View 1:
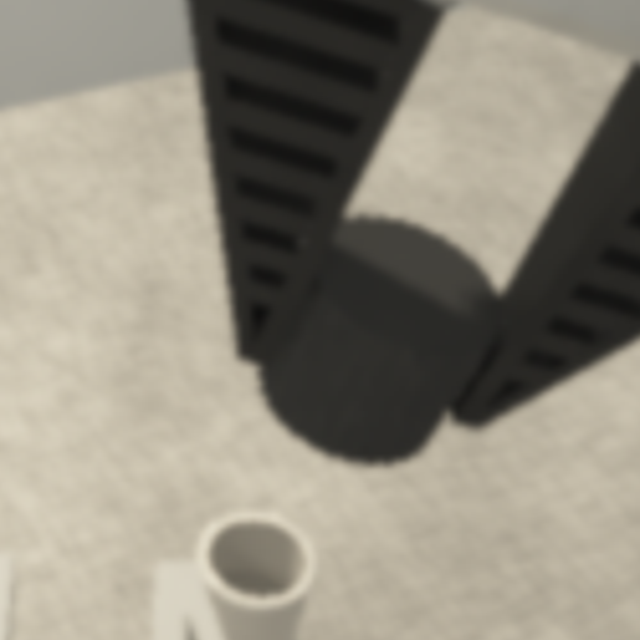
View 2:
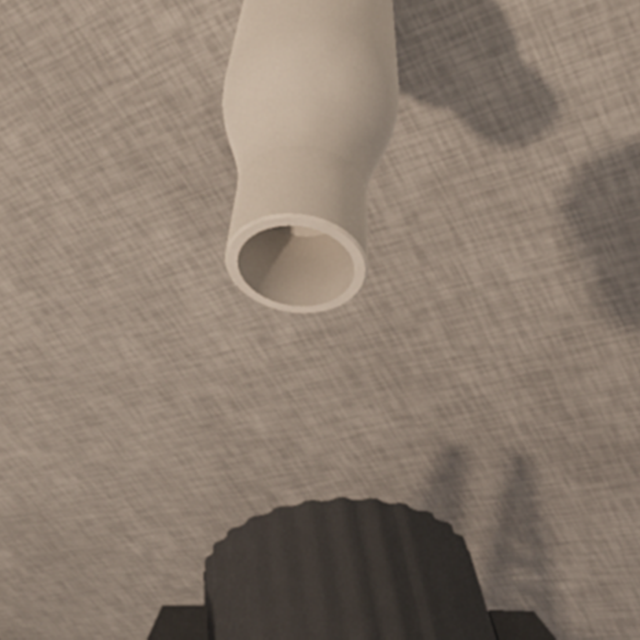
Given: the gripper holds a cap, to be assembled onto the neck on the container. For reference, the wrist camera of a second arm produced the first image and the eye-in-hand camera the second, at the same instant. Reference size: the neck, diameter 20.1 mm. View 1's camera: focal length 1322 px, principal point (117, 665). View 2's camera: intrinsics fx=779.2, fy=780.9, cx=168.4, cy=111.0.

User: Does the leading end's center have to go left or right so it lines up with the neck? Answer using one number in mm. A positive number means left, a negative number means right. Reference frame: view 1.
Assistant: 6.5
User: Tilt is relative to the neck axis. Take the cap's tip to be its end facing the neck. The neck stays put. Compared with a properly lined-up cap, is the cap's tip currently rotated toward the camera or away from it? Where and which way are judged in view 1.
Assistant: The tip is rotated 5° toward the camera.
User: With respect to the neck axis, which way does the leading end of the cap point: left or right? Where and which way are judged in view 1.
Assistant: Left
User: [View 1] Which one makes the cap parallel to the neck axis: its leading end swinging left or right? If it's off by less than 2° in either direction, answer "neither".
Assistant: Right
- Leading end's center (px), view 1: (346, 396)
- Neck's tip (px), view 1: (257, 558)
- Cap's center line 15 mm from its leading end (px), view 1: (390, 316)
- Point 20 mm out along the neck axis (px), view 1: (277, 479)
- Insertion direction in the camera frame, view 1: [-0.06, 0.54, 0.84]
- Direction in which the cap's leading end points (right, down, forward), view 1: [-0.25, 0.55, 0.80]
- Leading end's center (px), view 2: (335, 570)
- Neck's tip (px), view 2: (295, 267)
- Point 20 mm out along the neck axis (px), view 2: (284, 390)
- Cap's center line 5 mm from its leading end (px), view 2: (343, 625)
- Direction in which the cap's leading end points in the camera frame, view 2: [0.01, -0.55, 0.83]
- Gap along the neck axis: 39.6 mm
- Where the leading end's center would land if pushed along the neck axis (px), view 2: (341, 275)
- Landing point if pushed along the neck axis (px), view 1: (296, 564)
